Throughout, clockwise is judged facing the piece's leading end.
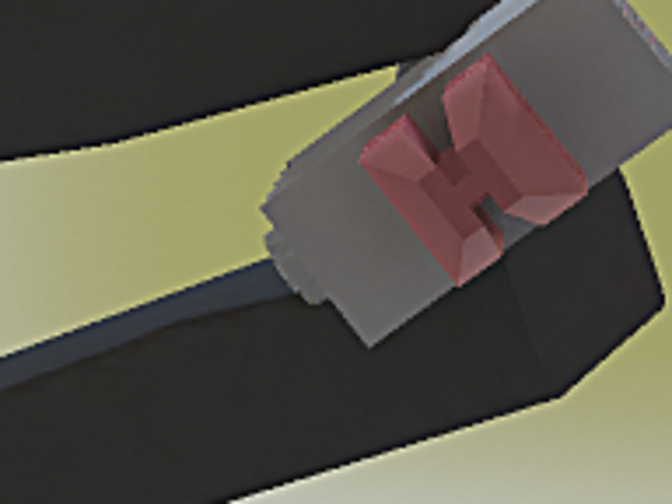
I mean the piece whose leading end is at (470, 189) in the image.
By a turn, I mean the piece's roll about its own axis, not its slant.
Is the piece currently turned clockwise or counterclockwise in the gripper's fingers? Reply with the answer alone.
Counterclockwise
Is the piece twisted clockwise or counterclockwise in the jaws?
Counterclockwise
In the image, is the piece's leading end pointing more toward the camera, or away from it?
Toward
